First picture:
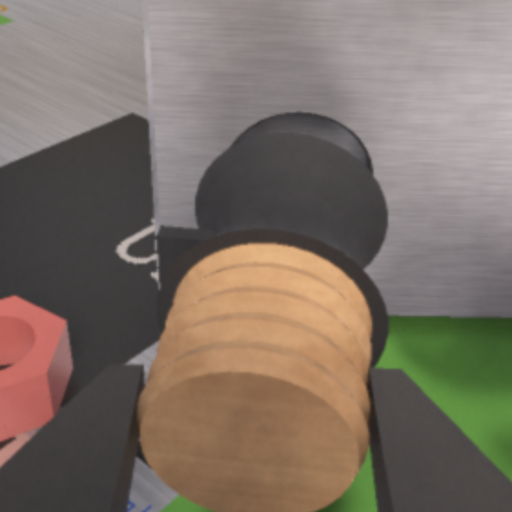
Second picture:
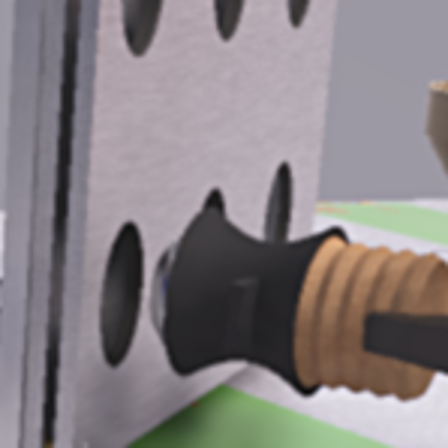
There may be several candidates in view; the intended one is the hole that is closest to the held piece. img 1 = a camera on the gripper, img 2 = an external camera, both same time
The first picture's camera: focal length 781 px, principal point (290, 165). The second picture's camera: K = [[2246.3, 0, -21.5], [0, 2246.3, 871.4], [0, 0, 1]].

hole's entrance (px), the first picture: (297, 180)
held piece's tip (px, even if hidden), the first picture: (294, 196)
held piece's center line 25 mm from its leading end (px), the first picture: (279, 277)
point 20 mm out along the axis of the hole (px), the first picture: (300, 235)
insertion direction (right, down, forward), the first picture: [-0.02, -0.50, 0.87]
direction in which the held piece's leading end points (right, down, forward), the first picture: [0.10, -0.52, 0.85]
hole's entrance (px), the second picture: (122, 294)
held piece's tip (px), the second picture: (167, 288)
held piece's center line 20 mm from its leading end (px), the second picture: (250, 301)
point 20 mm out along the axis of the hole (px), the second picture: (208, 304)
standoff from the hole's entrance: 10.5 mm
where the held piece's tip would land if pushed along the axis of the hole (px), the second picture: (122, 283)
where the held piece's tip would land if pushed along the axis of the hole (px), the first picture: (293, 169)
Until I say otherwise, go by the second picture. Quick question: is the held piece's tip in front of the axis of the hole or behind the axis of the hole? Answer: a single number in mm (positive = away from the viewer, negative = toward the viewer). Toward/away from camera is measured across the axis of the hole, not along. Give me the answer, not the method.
-1.4
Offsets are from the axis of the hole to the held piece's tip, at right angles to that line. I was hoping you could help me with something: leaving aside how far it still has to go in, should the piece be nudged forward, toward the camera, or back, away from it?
back
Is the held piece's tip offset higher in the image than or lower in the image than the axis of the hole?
higher
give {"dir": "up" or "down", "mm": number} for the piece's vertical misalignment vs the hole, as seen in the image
{"dir": "up", "mm": 2.5}
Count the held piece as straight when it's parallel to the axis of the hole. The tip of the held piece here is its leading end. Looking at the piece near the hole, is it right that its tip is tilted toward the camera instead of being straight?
No
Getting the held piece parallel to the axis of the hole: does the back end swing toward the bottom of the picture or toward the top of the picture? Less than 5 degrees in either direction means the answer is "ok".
ok
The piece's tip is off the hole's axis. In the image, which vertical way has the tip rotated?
Up
